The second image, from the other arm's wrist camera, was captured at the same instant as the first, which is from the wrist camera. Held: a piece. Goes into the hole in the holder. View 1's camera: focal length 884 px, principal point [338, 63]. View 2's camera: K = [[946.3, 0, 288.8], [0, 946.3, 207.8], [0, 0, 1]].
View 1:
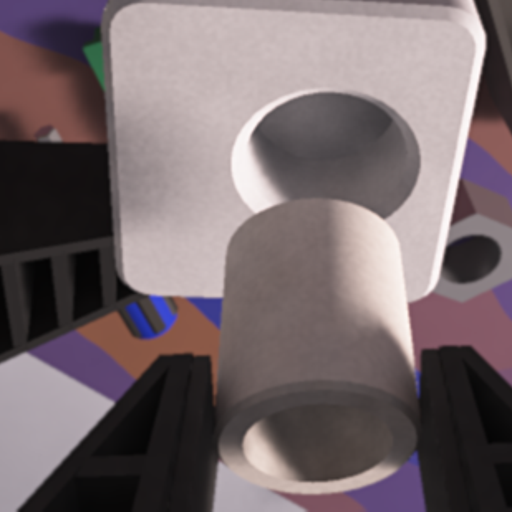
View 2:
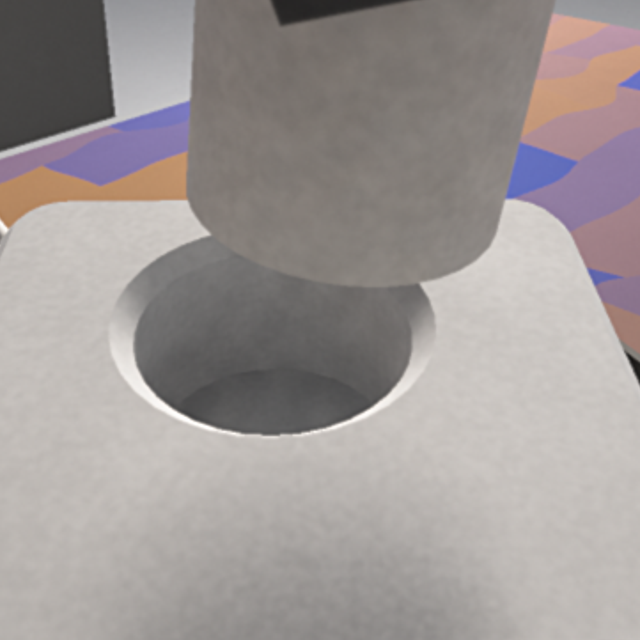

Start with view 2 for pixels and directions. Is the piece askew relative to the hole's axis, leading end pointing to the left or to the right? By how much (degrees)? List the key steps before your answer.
Leading end at [342, 193]
10 mm back along its center line: [363, 51]
If it were straight, that would be at [346, 52]
The difference has a component of 16.9 px to the right
At about 16.63 px/mm, that's 16.9 / 16.63 = 1.0 mm
Its rear end leans asin(1.0 / 10) = 6° that way, so its leading end points to the left
=> 6° left
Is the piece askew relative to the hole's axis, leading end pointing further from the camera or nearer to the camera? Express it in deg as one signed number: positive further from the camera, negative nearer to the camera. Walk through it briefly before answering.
Leading end at [342, 193]
10 mm back along its center line: [363, 51]
If it were straight, that would be at [346, 52]
The difference has a component of 1.4 px further from the camera
At about 6.7 px/mm, that's 1.4 / 6.7 = 0.2 mm
Its rear end leans asin(0.2 / 10) = 1° that way, so its leading end points nearer to the camera
=> -1
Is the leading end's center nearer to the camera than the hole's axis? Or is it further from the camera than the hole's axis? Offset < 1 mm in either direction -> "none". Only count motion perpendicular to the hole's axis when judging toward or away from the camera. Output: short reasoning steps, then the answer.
View 2: leading end at [342, 193], hole at [272, 316]
View 1: leading end at [313, 258], hole at [326, 166]
Let g be the gap along the axis, d the offset away from view 2's camera, and s the offset to the right in view 2
s ≈ 4.8 mm
In view 2 it looks 7.9 mm out along the axis: 0.78 g + 0.63 d - 0.03 s = 7.9
In view 1 it looks -2.0 mm across the axis (right is positive): 0.99 d - 0.13 s = -2.0
Solving: g = 11.4 mm, d = -1.4 mm
=> nearer
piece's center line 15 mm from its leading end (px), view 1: [316, 371]
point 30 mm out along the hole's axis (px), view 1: [333, 359]
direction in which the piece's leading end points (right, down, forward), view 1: [-0.04, -0.61, 0.79]
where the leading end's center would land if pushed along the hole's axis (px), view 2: [337, 329]
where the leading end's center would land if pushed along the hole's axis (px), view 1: [312, 194]
